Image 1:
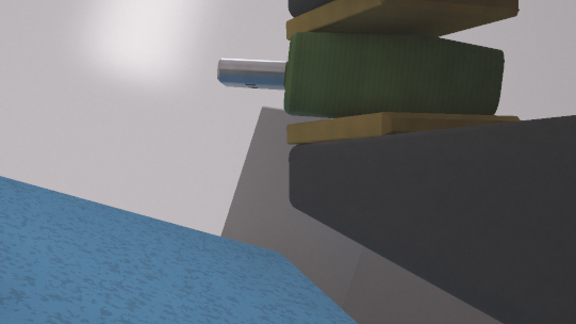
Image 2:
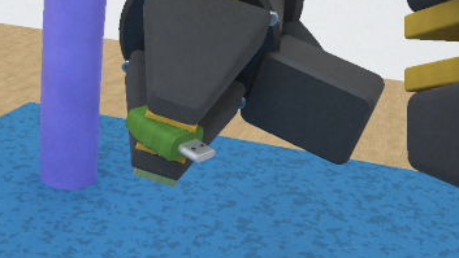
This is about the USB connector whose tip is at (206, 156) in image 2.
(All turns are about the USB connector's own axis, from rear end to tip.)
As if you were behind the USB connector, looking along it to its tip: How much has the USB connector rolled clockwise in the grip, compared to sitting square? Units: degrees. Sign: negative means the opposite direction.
-3
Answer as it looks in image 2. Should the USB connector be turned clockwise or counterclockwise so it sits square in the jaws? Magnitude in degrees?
counterclockwise, 3°
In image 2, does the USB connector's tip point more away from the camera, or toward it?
toward
